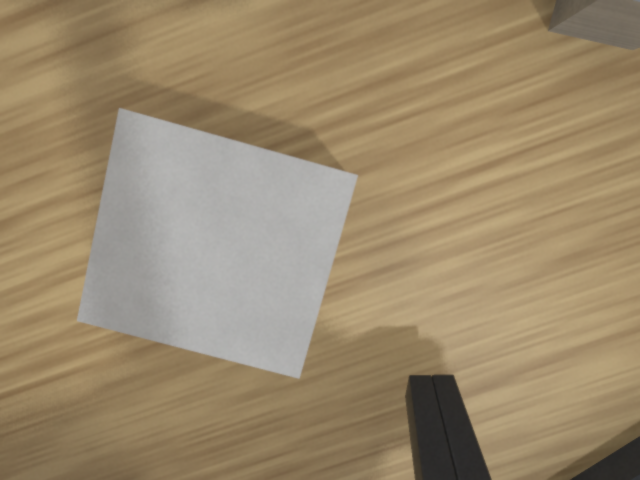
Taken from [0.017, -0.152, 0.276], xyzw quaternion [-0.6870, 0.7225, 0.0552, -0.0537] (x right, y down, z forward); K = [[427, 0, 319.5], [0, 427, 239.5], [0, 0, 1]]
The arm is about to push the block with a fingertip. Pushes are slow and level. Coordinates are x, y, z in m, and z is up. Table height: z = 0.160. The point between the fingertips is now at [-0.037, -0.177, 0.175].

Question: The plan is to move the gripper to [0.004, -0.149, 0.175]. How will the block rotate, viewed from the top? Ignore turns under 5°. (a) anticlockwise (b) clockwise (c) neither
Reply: a

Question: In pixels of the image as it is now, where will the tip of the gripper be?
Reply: [310, 232]

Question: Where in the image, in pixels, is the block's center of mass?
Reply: [228, 239]

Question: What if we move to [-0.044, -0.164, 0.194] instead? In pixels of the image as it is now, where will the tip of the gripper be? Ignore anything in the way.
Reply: [393, 465]
